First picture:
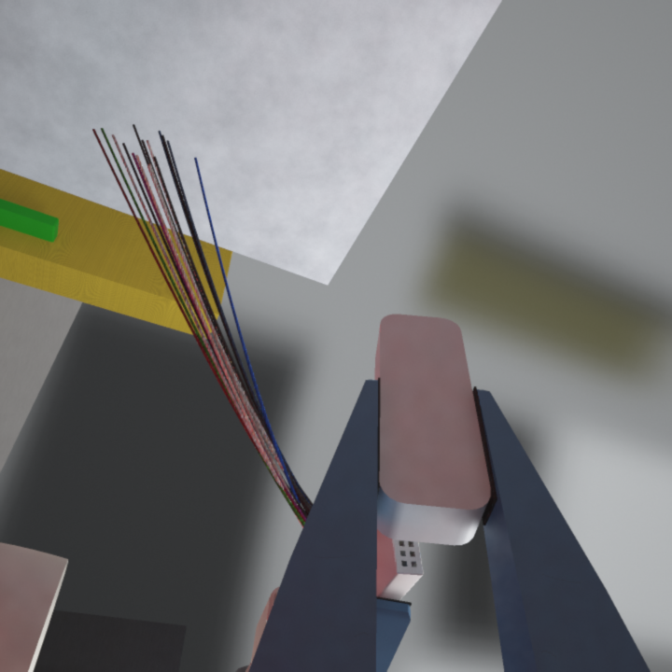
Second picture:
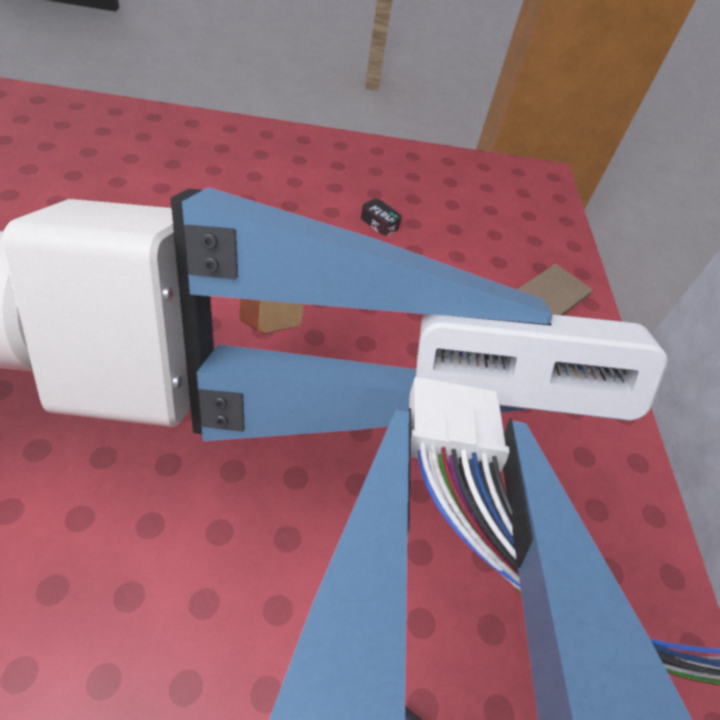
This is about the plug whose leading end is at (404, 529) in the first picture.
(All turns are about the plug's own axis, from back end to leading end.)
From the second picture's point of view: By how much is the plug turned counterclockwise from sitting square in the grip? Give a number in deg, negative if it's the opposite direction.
-6
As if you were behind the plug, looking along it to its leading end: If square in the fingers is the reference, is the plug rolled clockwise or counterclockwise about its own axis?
Clockwise
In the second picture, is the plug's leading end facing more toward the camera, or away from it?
Away
